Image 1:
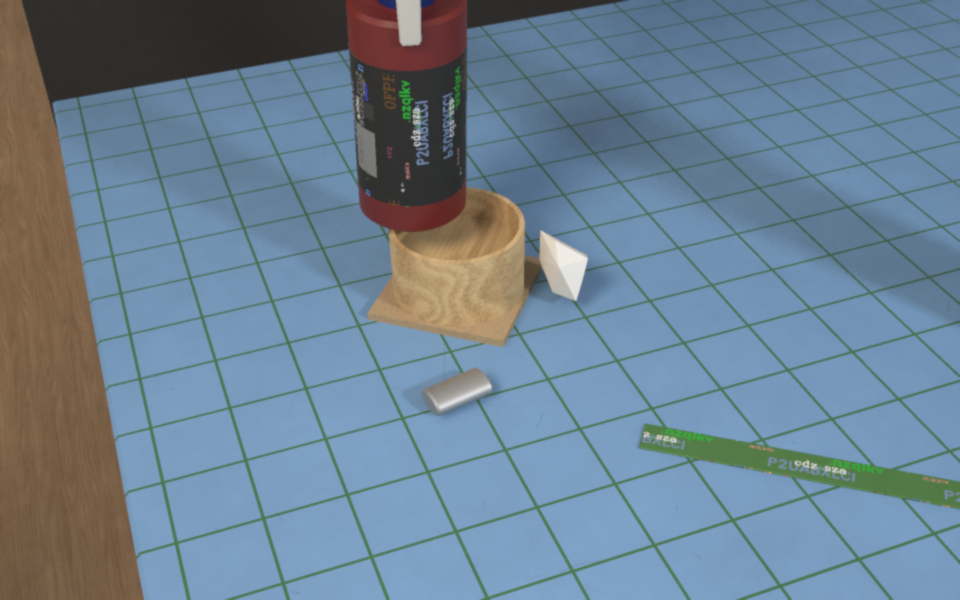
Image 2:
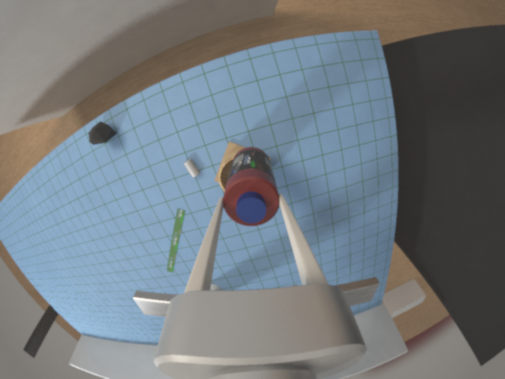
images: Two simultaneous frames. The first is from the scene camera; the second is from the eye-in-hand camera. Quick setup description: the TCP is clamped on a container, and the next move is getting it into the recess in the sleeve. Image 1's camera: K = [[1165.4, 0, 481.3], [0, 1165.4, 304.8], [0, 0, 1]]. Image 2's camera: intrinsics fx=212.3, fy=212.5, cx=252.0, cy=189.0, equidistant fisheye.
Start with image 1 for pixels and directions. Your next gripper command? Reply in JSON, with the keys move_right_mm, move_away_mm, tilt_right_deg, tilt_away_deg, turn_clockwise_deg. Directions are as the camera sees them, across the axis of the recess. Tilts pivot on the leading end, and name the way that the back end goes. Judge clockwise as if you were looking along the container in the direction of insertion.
{"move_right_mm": 21.2, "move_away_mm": -13.8, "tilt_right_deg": -1, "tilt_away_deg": 2, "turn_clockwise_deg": 0}
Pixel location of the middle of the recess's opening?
(456, 223)
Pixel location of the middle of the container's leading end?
(412, 203)
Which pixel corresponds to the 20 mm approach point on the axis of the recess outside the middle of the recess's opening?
(455, 189)
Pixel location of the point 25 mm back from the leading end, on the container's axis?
(411, 160)
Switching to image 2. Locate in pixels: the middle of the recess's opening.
(241, 178)
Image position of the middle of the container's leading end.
(251, 165)
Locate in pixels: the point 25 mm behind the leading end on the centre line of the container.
(251, 171)
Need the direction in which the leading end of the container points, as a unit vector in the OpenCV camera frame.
[0.00, -0.43, 0.90]
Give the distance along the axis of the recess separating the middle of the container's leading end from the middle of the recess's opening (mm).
4.2 mm
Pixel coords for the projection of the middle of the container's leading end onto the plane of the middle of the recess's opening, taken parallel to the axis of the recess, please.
(251, 164)
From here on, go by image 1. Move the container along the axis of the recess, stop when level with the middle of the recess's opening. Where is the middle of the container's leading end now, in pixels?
(413, 210)
